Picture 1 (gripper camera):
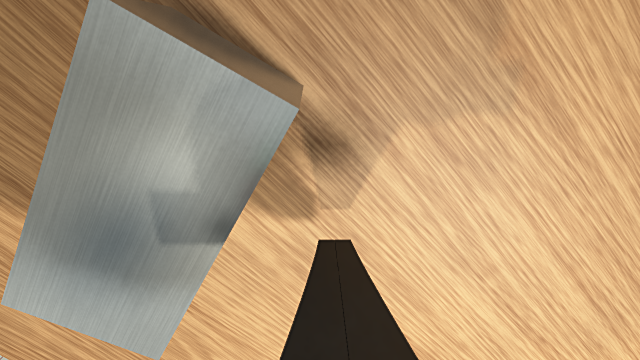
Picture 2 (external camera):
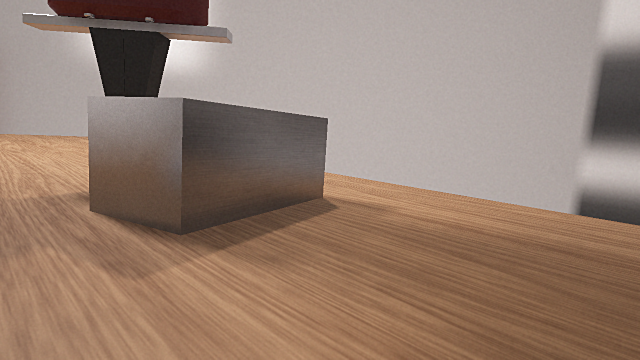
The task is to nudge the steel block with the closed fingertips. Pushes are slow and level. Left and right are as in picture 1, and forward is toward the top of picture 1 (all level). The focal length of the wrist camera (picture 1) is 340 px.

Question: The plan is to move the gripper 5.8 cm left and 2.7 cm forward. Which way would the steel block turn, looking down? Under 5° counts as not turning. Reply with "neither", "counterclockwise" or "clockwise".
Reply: neither

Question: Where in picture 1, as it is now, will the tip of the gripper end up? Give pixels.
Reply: [193, 197]

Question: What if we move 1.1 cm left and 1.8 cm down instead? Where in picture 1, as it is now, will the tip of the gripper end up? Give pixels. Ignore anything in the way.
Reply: [310, 230]

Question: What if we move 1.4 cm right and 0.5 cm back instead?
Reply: [364, 259]

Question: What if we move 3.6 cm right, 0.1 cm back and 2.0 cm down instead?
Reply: [402, 229]

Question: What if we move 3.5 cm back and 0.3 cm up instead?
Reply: [333, 316]
